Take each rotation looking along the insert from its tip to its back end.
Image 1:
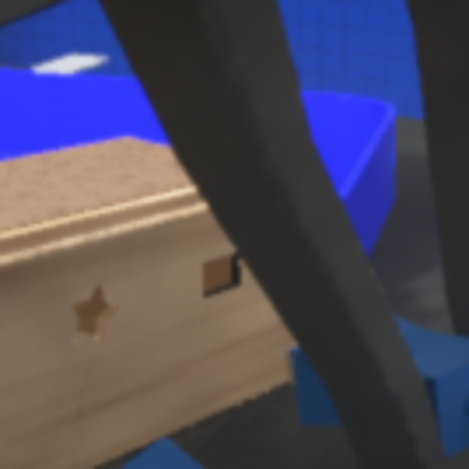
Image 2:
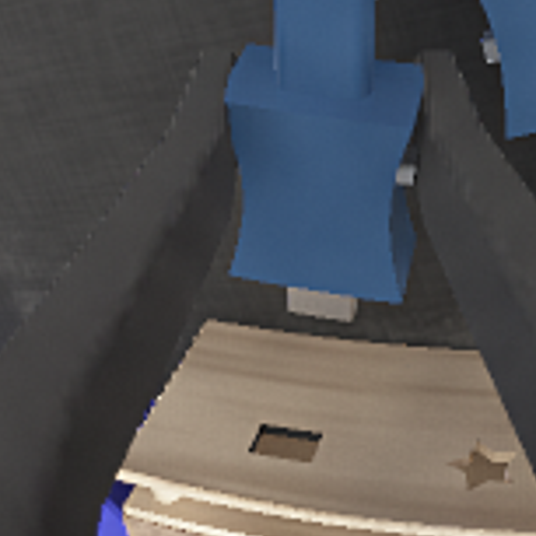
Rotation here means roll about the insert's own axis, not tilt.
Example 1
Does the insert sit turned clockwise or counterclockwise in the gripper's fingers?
Counterclockwise
